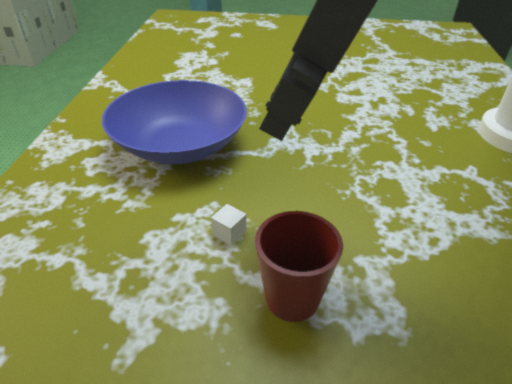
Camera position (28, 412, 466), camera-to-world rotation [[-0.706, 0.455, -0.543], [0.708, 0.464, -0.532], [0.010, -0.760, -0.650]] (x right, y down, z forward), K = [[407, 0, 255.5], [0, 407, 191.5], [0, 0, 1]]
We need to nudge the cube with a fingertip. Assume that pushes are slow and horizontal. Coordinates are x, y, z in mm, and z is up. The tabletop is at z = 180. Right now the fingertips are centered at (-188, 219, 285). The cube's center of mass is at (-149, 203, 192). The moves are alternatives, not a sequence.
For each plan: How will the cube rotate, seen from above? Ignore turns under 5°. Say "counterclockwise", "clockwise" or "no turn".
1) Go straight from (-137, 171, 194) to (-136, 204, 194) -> counterclockwise
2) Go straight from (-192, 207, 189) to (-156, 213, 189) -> clockwise
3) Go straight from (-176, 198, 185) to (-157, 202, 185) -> no turn
